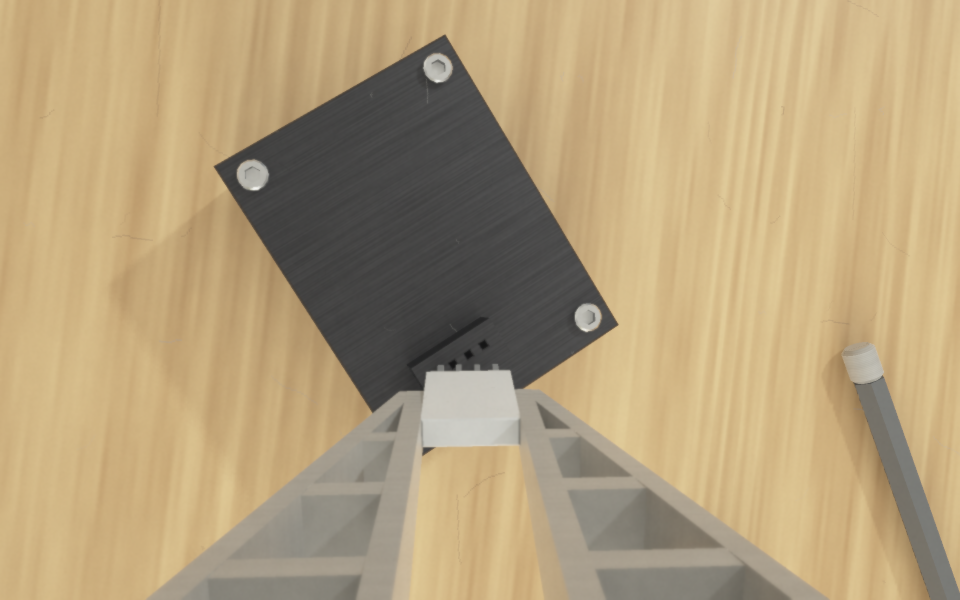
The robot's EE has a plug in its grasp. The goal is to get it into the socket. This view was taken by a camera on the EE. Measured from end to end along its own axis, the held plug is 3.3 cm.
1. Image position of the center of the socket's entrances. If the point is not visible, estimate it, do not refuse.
x=461, y=359

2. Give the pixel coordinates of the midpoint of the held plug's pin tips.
x=467, y=367

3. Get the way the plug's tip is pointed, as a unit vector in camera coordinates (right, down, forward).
[-0.03, -0.22, 0.98]

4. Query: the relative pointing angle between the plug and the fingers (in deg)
0.0 deg

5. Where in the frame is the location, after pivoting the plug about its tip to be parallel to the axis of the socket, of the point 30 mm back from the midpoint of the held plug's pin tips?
x=501, y=384

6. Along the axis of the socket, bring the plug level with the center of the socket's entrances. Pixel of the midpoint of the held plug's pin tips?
x=466, y=366

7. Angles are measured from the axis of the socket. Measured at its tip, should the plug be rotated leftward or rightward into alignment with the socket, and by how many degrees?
Leftward, 8.9°

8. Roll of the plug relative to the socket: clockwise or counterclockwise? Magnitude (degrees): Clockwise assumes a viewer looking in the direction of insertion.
Clockwise, 30.3 deg

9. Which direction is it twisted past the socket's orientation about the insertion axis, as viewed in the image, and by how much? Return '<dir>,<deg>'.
clockwise,30.3

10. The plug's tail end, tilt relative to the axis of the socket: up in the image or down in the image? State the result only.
Down

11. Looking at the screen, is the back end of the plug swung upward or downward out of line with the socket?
downward

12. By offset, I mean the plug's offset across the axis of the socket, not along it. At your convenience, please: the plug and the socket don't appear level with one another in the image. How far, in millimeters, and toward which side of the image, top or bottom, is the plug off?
Toward the bottom, 1.4 mm

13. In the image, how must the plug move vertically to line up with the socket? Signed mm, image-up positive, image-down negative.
+1.4 mm

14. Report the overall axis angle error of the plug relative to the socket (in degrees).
15.3 deg
